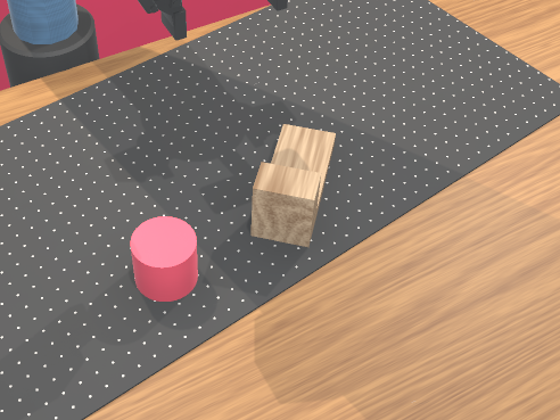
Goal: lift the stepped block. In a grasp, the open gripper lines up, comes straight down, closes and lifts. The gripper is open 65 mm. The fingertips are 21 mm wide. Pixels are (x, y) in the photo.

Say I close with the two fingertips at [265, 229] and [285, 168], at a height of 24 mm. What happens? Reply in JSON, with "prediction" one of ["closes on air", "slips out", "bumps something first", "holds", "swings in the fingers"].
{"prediction": "holds"}
